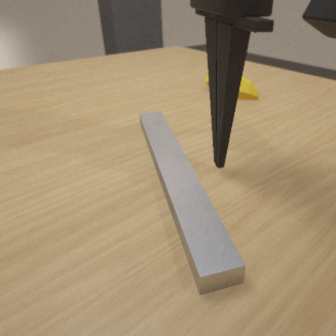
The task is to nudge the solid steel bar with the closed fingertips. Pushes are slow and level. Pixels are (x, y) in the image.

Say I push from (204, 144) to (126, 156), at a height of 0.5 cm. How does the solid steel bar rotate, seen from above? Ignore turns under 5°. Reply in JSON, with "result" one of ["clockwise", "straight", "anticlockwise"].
{"result": "anticlockwise"}
